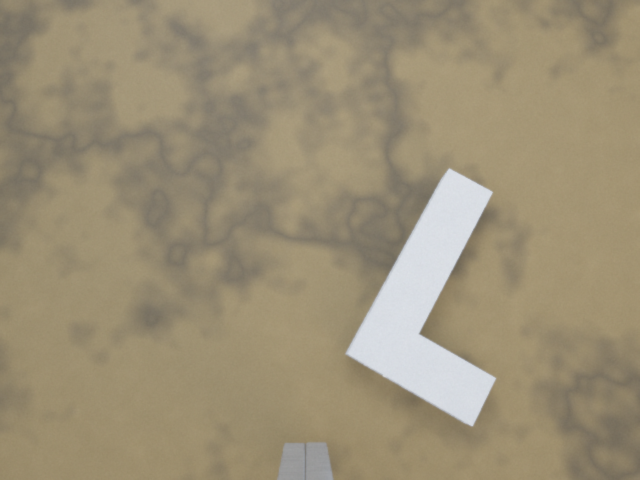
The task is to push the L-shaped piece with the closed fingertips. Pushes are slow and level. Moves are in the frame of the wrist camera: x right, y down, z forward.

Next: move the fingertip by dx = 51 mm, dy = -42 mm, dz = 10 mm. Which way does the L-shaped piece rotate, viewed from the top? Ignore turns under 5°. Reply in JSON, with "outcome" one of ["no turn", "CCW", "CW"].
{"outcome": "CCW"}
